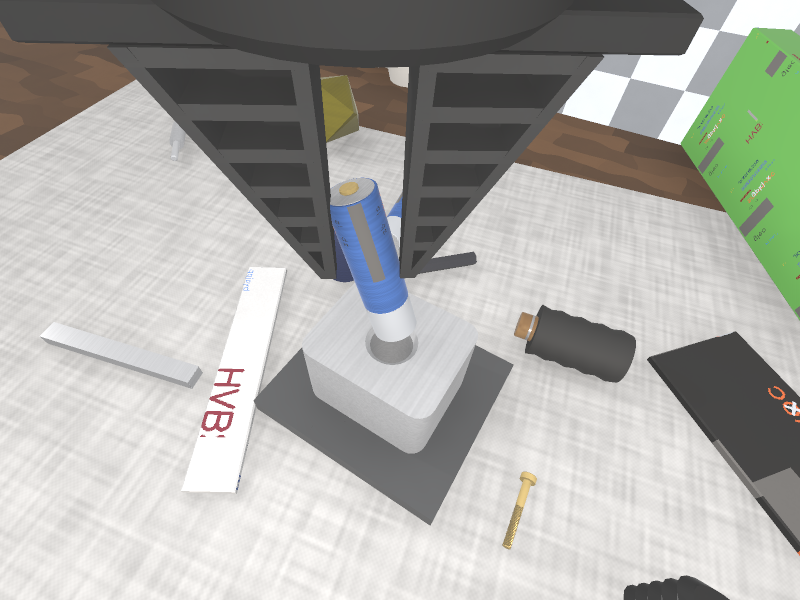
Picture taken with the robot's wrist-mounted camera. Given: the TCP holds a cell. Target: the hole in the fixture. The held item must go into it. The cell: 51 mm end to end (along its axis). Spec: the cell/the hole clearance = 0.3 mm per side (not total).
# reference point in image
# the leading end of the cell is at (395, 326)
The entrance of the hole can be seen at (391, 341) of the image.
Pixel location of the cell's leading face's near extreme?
(393, 342)
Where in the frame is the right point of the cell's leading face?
(416, 323)
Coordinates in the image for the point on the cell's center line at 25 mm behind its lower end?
(375, 268)
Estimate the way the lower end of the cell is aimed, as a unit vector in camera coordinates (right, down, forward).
[0.23, 0.70, 0.68]
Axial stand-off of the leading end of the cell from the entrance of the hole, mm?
7 mm
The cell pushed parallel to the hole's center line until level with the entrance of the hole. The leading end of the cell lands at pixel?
(394, 337)
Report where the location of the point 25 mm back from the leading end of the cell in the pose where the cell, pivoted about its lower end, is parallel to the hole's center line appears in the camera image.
(399, 275)
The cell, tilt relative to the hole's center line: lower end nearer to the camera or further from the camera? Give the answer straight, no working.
nearer
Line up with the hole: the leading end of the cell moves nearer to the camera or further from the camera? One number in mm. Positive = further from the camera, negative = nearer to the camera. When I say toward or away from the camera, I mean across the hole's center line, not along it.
-2
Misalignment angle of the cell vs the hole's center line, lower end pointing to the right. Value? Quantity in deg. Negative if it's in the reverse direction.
+16.0
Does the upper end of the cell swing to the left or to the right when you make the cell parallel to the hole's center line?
right
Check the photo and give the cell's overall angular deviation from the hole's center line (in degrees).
17.9
